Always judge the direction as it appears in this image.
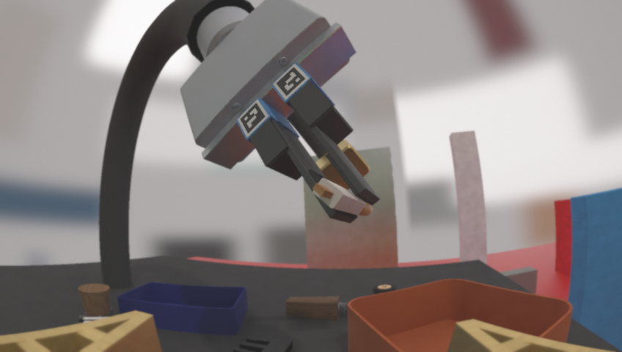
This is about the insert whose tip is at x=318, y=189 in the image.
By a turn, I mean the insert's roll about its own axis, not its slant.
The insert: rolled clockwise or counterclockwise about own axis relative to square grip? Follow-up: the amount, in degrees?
15° counterclockwise
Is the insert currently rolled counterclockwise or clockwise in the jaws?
Counterclockwise
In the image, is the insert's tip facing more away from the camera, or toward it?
Toward
